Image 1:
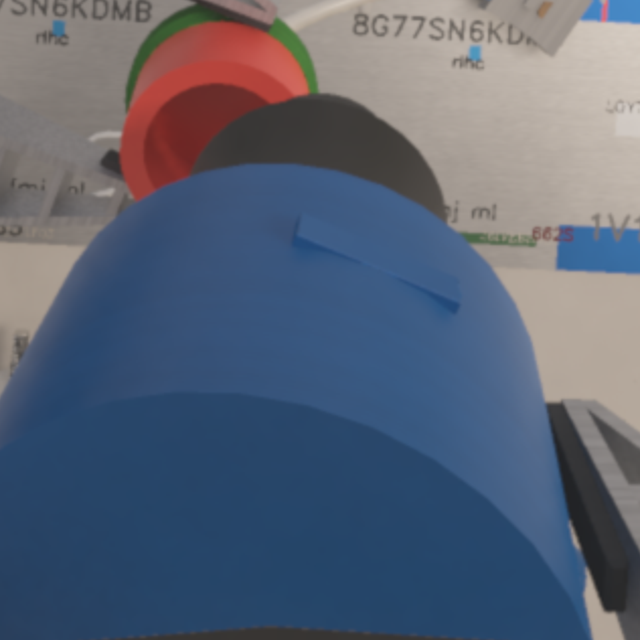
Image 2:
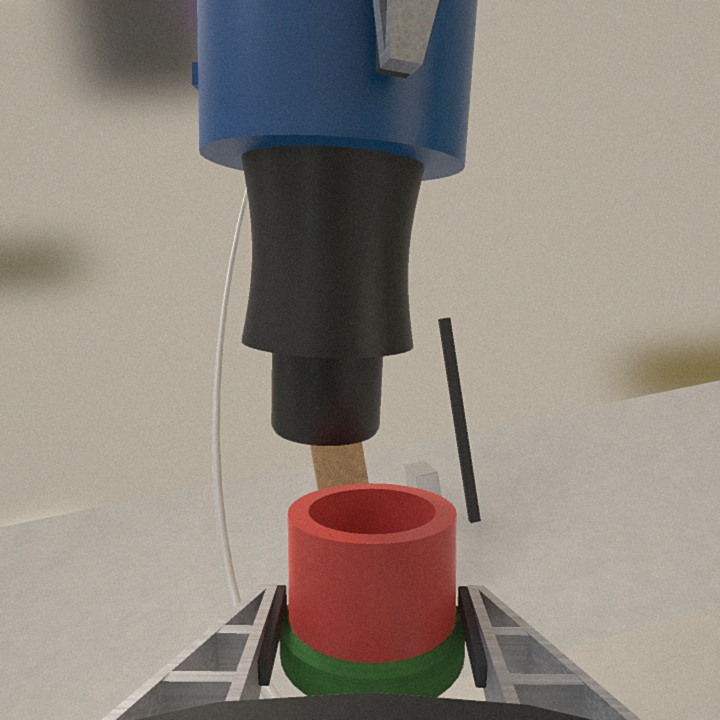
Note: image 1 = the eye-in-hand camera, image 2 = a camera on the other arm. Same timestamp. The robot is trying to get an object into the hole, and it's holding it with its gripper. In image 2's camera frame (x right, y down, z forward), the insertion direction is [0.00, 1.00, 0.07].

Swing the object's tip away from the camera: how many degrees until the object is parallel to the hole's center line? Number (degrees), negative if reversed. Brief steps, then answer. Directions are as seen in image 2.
Tip at (325, 428)
50 mm back along its center line: (335, 132)
If it were straight, that would be at (323, 141)
The difference has a component of 12.5 px toward the camera
At about 2.09 px/mm, that's 12.5 / 2.09 = 6.0 mm
Its rear end leans asin(6.0 / 50) = 7° that way, so its tip points away from the camera
So: -7
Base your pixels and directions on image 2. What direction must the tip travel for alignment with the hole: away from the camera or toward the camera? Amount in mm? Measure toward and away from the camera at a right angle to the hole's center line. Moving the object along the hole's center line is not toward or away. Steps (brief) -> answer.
Image 2: tip at (325, 428), hole at (372, 508)
Image 1: tip at (322, 162), hole at (217, 153)
Let g be the gap along the axis, d the offset away from image 2's camera, and s the offset to the right in image 2
s ≈ -7.8 mm
In image 2 it looks 13.9 mm out along the axis: 0.94 g + 0.34 d + 0.02 s = 13.9
In image 1 it looks 13.2 mm across the axis (right is positive): 0.97 d - 0.23 s = 13.2
Solving: g = 10.7 mm, d = 11.8 mm
So: 11.8 mm toward
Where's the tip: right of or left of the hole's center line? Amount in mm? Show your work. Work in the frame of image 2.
Tip at (325, 428), hole at (372, 508)
Gap along the axis ≈ 10.7 mm
Pushed straight in, it lands at (326, 486)
Its miss has a component of 45.7 px left
Scale that way ≈ 5.89 px/mm
Offset = 45.7 / 5.89 = 7.8 mm
So: 7.8 mm left
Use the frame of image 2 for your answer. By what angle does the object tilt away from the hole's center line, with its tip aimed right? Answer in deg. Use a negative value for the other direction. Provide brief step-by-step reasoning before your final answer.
Tip at (325, 428)
50 mm back along its center line: (335, 132)
If it were straight, that would be at (323, 141)
The difference has a component of 12.6 px right
At about 6.0 px/mm, that's 12.6 / 6.0 = 2.1 mm
Its rear end leans asin(2.1 / 50) = 2° that way, so its tip points left
So: -2
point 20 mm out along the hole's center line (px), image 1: (211, 226)
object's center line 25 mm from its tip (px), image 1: (305, 268)
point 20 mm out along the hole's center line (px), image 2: (371, 383)
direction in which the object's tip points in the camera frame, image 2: [-0.04, 0.98, 0.19]
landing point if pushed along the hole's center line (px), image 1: (318, 127)
